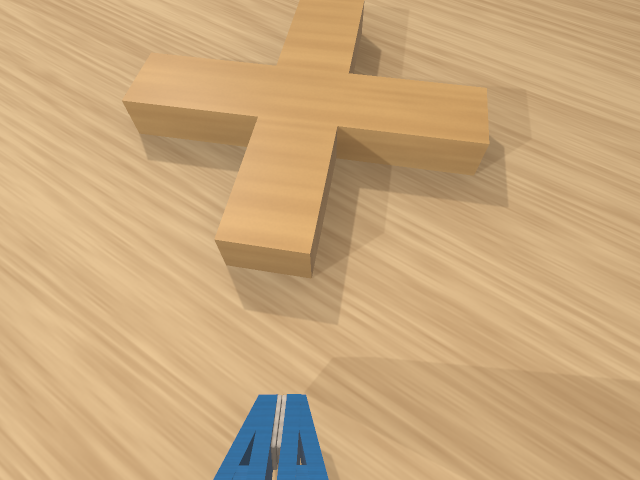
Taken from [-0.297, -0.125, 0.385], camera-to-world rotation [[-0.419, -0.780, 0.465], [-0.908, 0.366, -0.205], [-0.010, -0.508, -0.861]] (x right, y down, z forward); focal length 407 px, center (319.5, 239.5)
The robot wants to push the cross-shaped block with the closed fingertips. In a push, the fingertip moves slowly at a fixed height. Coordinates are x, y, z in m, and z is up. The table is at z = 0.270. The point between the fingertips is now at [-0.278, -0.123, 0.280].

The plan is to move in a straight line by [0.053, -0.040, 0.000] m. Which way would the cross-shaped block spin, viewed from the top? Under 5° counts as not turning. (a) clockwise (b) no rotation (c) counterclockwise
c

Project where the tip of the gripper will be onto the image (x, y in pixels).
[334, 190]
